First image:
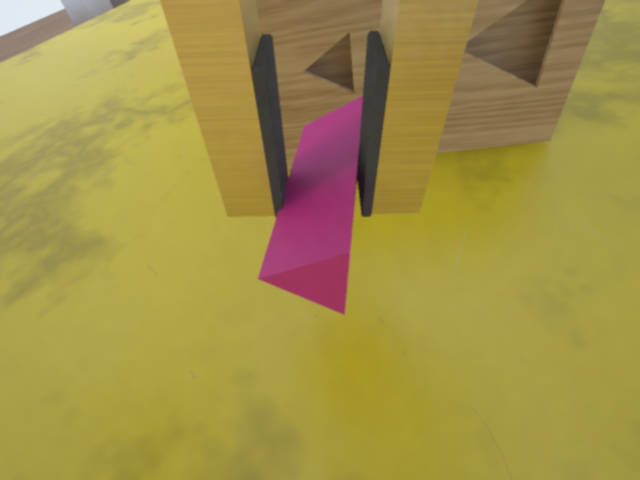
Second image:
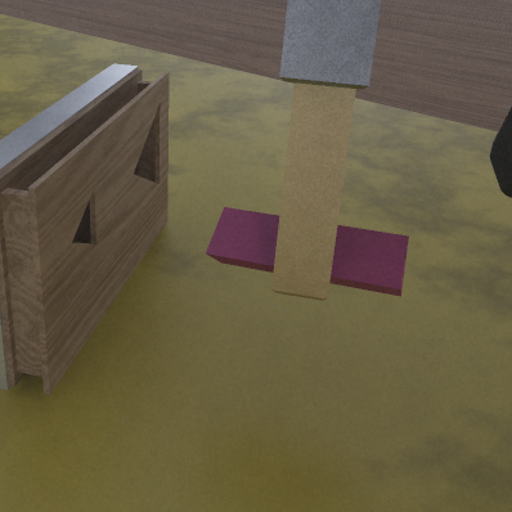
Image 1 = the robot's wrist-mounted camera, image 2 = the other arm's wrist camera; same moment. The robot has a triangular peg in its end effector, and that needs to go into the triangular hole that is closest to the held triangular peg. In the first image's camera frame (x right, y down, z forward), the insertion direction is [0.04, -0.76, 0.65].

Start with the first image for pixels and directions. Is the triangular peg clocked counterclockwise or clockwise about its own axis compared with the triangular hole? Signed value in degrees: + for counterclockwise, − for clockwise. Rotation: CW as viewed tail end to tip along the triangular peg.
-8

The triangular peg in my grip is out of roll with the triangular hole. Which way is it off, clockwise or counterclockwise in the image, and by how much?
Clockwise, by 8°.

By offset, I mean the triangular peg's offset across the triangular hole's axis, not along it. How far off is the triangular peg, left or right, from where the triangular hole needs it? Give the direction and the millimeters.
2 mm right
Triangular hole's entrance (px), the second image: [88, 224]
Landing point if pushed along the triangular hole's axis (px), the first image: [341, 65]
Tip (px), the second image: [217, 241]
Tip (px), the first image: [342, 127]

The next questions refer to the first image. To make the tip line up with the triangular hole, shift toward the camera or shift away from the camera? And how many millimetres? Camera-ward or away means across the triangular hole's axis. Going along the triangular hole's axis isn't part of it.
0 mm
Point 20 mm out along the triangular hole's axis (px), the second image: [155, 235]

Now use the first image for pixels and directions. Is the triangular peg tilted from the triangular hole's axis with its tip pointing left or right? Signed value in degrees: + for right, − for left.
5
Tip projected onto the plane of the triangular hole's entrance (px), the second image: [90, 220]
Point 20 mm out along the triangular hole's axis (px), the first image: [334, 97]
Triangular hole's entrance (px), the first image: [335, 67]
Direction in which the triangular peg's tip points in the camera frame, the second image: [-0.93, -0.13, 0.34]

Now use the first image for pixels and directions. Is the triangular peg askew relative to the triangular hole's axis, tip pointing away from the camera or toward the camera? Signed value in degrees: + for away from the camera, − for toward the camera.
1
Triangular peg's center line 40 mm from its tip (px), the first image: [322, 245]

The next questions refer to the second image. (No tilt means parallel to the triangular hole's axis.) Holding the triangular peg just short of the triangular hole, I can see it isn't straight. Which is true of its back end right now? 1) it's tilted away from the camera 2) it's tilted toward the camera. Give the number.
2

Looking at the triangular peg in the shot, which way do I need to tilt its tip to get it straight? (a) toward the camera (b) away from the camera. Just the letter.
a
